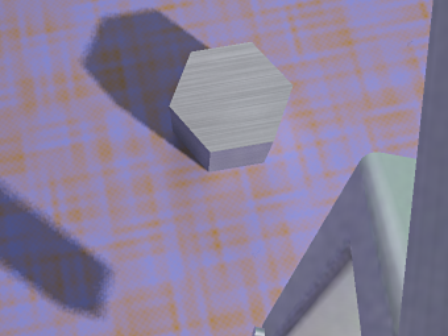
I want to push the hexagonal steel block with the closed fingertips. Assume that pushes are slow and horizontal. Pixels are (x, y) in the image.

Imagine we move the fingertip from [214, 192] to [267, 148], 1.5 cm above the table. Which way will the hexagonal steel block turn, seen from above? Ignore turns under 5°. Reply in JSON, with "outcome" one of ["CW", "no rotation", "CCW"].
{"outcome": "CCW"}
